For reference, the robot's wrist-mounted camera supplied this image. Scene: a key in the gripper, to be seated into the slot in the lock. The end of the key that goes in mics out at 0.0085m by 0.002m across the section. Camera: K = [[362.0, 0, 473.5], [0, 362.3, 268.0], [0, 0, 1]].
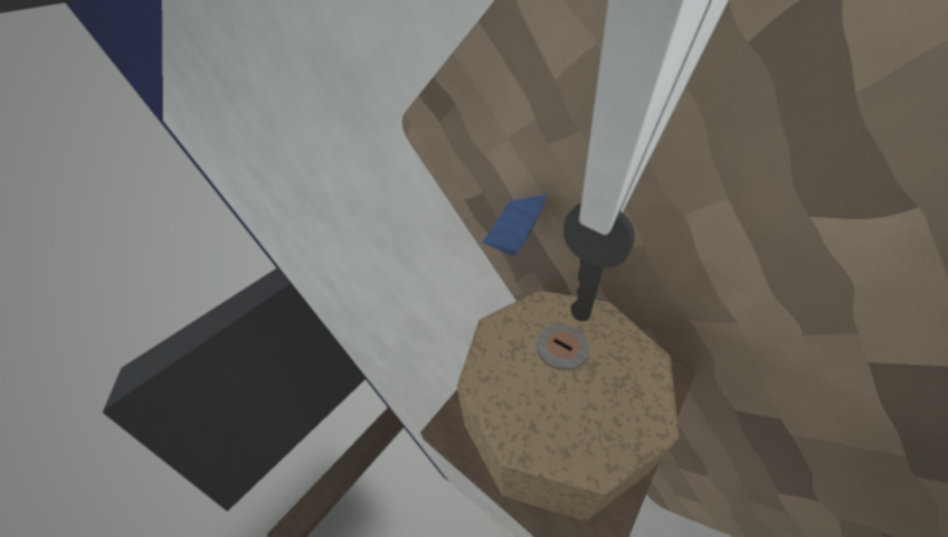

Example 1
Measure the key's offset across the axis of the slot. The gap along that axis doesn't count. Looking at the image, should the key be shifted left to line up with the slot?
Yes
